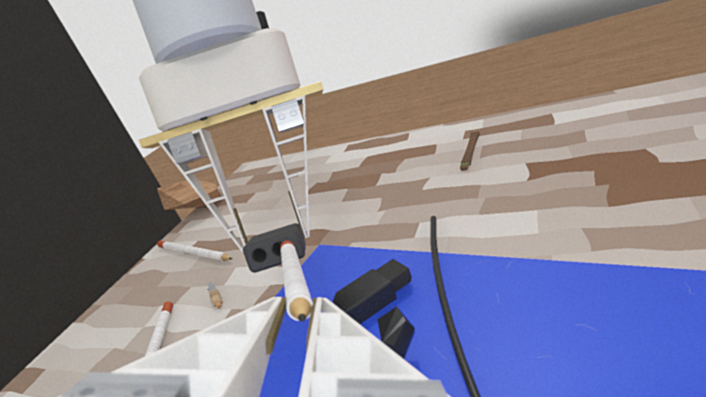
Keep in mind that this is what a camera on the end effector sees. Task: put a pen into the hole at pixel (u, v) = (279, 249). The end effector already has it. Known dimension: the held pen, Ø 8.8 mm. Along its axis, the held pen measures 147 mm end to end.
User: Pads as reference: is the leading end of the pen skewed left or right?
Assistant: Left

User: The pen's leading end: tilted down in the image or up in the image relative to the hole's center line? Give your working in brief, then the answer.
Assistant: Leading end at (287, 247)
50 mm back along its center line: (290, 261)
If it were straight, that would be at (282, 264)
The difference has a component of 2.7 px up in the image
At about 1.86 px/mm, that's 2.7 / 1.86 = 1.5 mm
Its tail end leans asin(1.5 / 50) = 2° that way, so its leading end points down in the image
Answer: Down

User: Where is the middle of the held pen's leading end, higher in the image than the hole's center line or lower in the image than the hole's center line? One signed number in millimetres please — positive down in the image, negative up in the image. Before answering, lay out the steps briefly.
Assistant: Leading end at (287, 247), hole at (279, 249)
Gap along the axis ≈ 5.2 mm
Pushed straight in, it lands at (287, 245)
Its miss has a component of 3.6 px up in the image
Scale that way ≈ 1.5 px/mm
Offset = 3.6 / 1.5 = 2.4 mm
Answer: -2.4

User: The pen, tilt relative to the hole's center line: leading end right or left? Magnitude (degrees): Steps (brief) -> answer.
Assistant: Leading end at (287, 247)
50 mm back along its center line: (290, 261)
If it were straight, that would be at (282, 264)
The difference has a component of 7.5 px right
At about 1.9 px/mm, that's 7.5 / 1.9 = 3.9 mm
Its tail end leans asin(3.9 / 50) = 4° that way, so its leading end points left
Answer: 4 degrees left
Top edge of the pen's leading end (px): (287, 241)
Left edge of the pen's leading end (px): (282, 247)
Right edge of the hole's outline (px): (286, 249)
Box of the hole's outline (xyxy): [272, 242, 286, 256]
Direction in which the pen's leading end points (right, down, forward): [-0.12, -0.13, 0.98]
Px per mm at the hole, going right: 1.5
